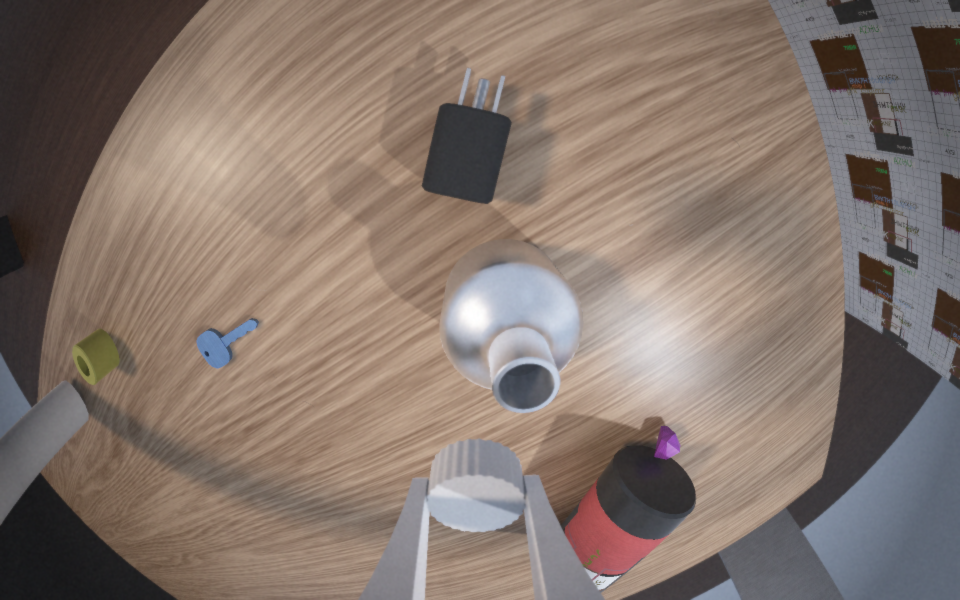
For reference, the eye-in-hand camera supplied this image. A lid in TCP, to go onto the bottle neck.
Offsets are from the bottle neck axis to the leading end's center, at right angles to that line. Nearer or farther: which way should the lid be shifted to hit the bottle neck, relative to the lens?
Nearer
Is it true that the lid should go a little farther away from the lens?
No
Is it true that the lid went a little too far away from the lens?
Yes
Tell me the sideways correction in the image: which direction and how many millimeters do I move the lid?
Right, 17.2 mm
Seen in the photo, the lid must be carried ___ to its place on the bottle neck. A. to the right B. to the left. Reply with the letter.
A
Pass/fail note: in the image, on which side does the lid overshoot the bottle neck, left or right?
Left
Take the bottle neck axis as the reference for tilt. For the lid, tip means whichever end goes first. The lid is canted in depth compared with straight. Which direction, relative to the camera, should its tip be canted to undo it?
Toward the camera
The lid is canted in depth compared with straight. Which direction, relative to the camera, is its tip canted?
Away from the camera
